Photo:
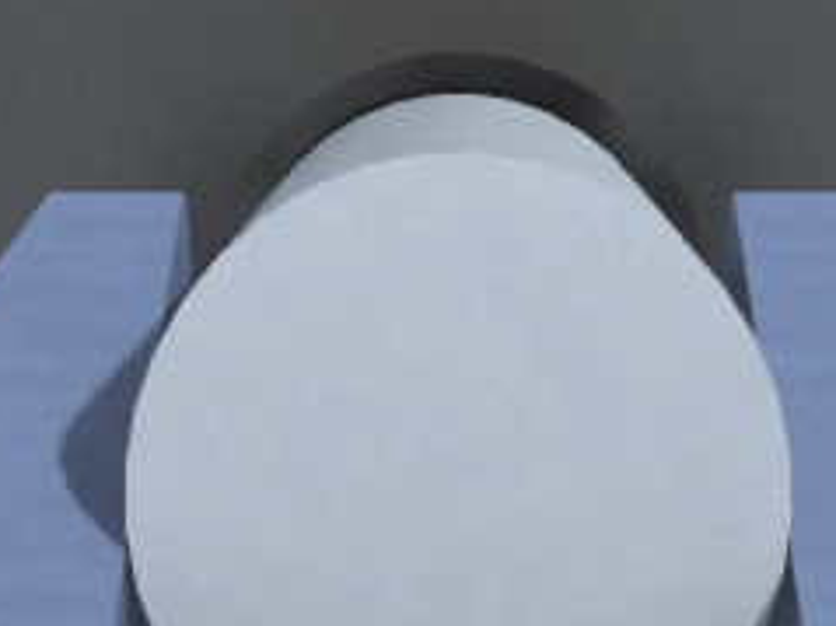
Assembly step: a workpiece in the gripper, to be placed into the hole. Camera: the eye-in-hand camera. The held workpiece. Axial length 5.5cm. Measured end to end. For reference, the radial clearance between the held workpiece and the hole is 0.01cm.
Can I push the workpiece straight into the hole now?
Yes. It's lined up and straight, so push it straight in.

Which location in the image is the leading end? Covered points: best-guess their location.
(458, 320)

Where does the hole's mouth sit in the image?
(457, 312)

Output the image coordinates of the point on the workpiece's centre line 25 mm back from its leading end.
(458, 381)

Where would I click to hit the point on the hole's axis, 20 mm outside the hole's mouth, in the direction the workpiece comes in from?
(456, 358)

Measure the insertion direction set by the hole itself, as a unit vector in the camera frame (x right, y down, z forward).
[0.00, 0.11, 0.99]

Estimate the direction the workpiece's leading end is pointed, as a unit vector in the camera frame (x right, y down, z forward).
[0.00, 0.12, 0.99]

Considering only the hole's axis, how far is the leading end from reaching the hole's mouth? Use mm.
Unclear when looking along the axis: roughly 0 to 16 mm. A look from the side would settle it.

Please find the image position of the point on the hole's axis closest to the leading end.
(457, 320)

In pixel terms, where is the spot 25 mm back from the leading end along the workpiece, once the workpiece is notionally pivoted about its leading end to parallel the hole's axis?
(457, 384)

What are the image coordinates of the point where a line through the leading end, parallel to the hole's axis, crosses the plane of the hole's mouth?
(458, 313)
